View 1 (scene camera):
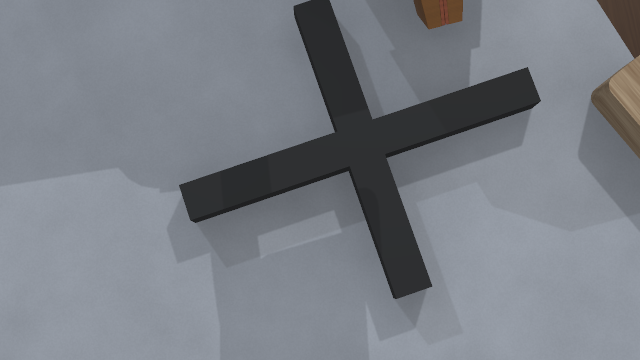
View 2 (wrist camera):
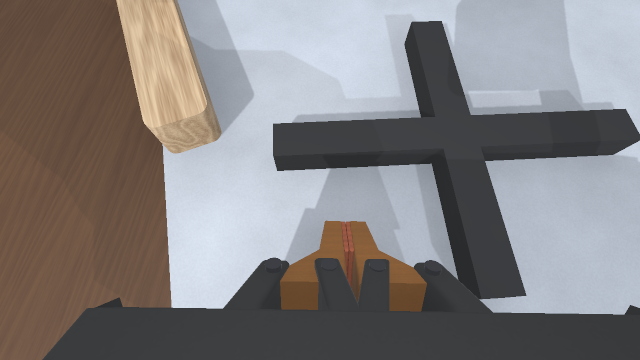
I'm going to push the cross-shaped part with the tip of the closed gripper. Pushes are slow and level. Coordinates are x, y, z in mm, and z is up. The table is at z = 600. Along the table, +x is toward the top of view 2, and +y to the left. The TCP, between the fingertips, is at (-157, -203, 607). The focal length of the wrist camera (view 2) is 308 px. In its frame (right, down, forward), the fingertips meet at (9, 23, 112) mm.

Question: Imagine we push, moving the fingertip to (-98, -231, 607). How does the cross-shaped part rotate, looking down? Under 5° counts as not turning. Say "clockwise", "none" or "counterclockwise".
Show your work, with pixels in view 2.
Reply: The push goes from (344, 241) to (403, 109).
In view 2, it goes mostly up.
The center of mass is at (450, 140).
The push's line passes left of the center of mass.
Pushing up, left of the center of mass, turns it clockwise.
Answer: clockwise
